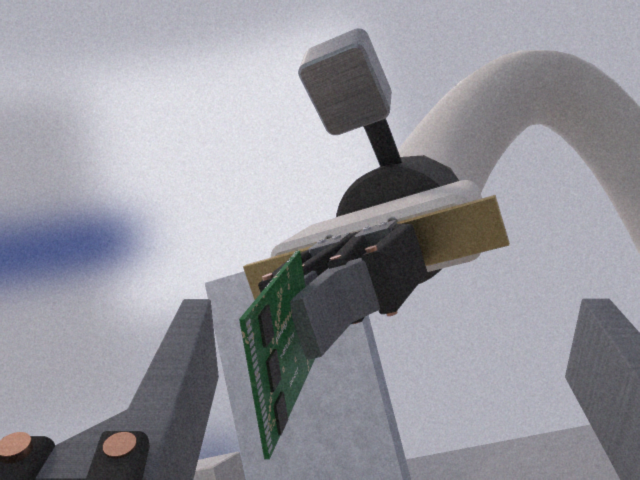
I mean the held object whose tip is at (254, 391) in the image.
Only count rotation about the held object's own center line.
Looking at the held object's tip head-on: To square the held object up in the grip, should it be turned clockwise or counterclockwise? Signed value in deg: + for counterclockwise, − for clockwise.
+12.3

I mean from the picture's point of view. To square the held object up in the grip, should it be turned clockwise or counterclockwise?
counterclockwise

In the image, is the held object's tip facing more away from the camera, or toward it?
toward

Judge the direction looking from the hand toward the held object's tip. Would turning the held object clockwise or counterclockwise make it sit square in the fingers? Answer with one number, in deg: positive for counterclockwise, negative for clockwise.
-12.3
